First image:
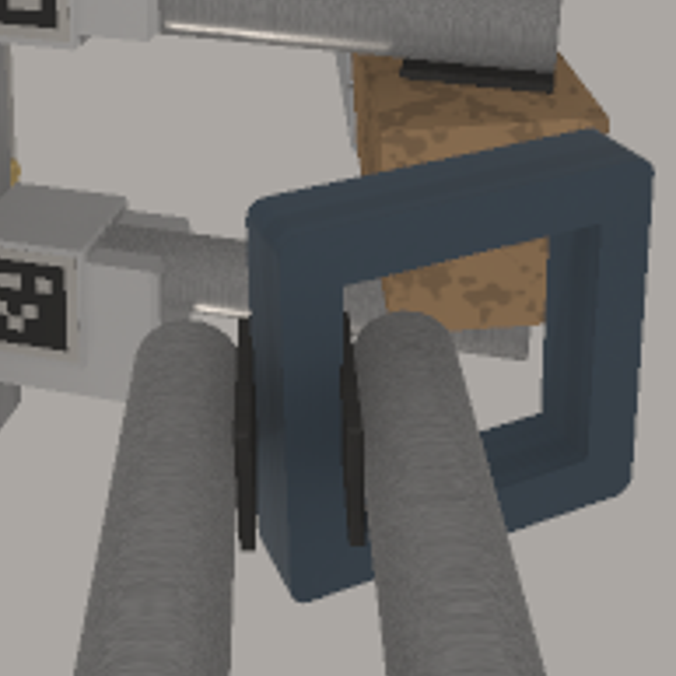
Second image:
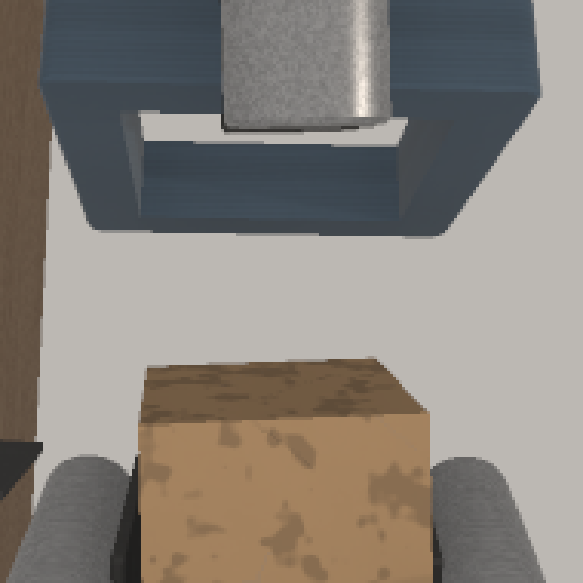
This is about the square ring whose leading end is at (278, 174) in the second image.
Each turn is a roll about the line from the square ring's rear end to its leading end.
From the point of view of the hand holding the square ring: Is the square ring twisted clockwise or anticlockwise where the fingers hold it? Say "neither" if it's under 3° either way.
neither

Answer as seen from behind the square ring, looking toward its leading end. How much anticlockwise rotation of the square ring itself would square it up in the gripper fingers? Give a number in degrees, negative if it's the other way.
1

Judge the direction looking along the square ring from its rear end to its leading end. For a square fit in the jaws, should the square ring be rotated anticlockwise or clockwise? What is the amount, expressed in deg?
Anticlockwise, 1°

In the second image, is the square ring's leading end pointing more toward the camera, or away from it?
Toward

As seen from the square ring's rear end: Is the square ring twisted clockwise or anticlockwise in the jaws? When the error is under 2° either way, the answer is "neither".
neither
